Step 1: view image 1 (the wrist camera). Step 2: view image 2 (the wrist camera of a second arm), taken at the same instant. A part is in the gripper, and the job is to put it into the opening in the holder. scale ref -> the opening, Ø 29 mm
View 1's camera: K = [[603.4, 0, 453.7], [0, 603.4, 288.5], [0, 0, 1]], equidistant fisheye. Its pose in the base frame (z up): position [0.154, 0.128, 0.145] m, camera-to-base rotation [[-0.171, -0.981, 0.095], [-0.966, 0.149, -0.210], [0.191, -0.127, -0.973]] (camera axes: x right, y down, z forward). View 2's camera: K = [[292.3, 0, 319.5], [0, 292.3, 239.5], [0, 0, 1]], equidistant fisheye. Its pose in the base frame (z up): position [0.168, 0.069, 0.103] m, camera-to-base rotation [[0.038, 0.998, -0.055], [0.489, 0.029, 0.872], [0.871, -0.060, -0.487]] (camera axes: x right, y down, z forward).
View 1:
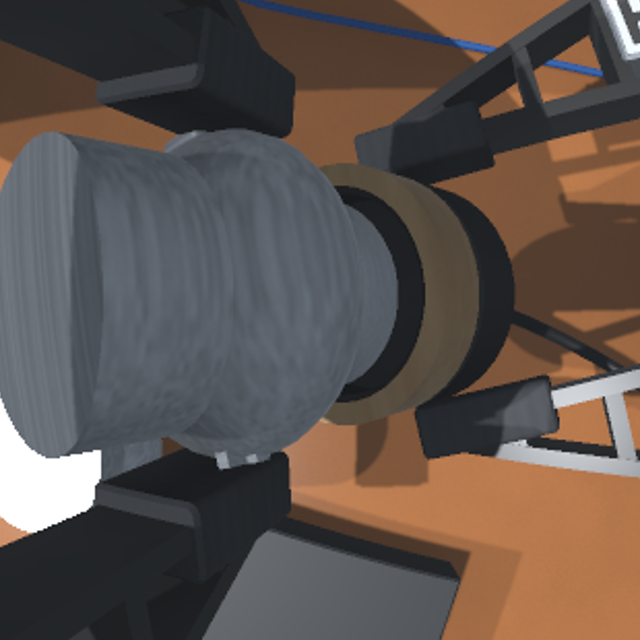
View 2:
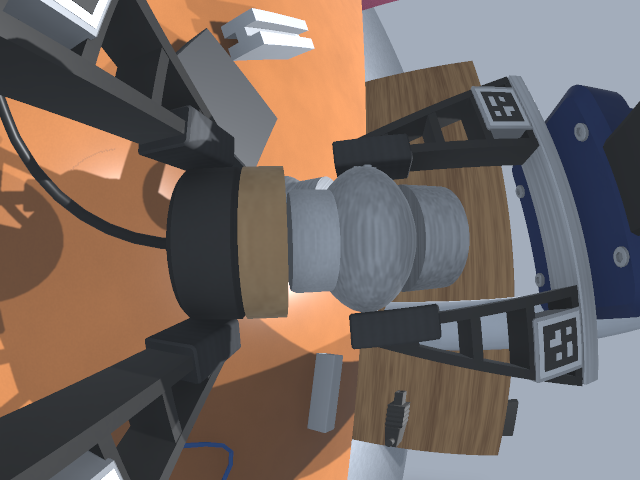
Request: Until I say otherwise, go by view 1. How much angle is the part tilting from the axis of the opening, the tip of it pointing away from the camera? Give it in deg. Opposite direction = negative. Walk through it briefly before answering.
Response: If it were straight, the part would be seen about 40° from end-on
It's seen about 40° from end-on
Its tail end leans 40 - 40 = 0°
So: 0
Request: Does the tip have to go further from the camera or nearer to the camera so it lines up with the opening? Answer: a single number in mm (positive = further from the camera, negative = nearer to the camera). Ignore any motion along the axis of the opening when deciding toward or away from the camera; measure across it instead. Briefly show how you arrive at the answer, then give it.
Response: View 1: tip at [324, 294], opening at [331, 294]
View 2: tip at [288, 241], opening at [282, 241]
Let g be the gap along the axis, d the offset away from view 1's camera, and s the offset downward in view 1
s ≈ 0.0 mm
In view 1 it looks 0.9 mm out along the axis: 0.63 g + 0.77 d = 0.9
In view 2 it looks 1.5 mm out along the axis: 1.0 g - 0.05 d - 0.01 s = 1.5
Solving: g = 1.5 mm, d = -0.1 mm
So: +0.1
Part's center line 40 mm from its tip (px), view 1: [57, 295]
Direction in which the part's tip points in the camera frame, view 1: [0.46, 0.00, 0.89]
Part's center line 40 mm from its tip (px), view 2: [429, 237]
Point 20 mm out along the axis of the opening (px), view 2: [359, 239]
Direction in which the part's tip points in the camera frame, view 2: [-0.98, 0.03, -0.17]
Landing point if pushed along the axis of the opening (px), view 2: [282, 241]
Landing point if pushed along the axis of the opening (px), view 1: [331, 294]
